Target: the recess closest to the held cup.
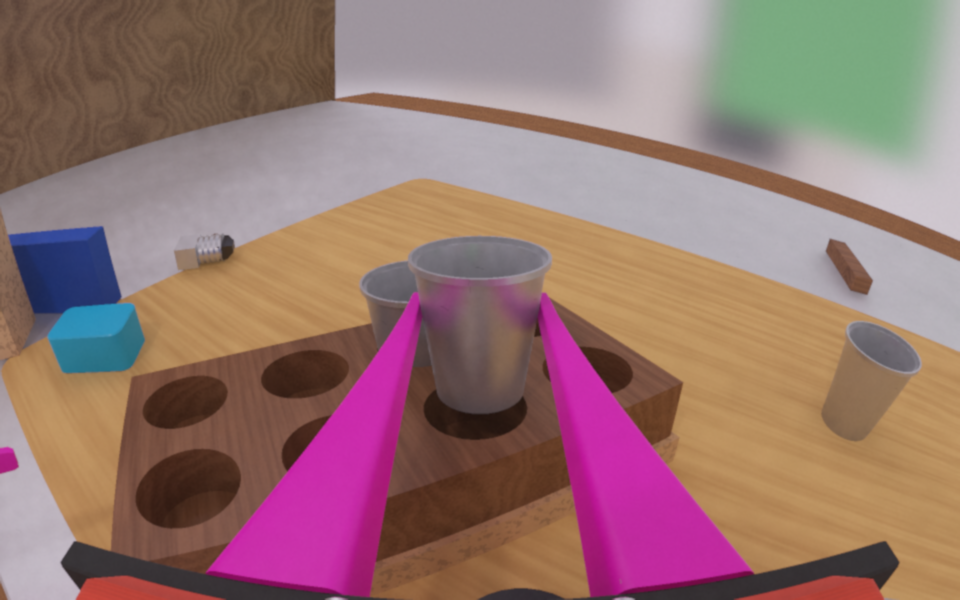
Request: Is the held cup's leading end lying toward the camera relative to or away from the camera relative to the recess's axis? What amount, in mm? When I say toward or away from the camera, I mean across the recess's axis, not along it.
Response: 6.3 mm away
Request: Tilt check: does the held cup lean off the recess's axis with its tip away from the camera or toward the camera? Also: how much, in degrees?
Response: 2 deg toward
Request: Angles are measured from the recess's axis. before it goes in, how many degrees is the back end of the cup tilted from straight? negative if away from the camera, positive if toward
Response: -2°
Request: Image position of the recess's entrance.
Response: (475,406)
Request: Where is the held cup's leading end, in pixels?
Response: (480,388)
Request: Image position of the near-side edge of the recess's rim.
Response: (475,439)
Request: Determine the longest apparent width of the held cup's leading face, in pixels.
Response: 86
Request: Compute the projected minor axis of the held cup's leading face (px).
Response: 46
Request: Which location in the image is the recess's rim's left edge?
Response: (423,406)
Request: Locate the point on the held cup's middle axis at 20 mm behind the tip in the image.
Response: (480,335)
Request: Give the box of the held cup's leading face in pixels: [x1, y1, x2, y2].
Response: [437, 367, 523, 413]
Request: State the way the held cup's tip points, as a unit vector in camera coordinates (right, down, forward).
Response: [0.00, 0.92, 0.38]
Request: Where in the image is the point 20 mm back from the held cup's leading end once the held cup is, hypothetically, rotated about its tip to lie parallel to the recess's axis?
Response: (480,336)
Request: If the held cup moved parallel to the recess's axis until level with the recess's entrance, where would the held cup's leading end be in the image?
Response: (480,395)
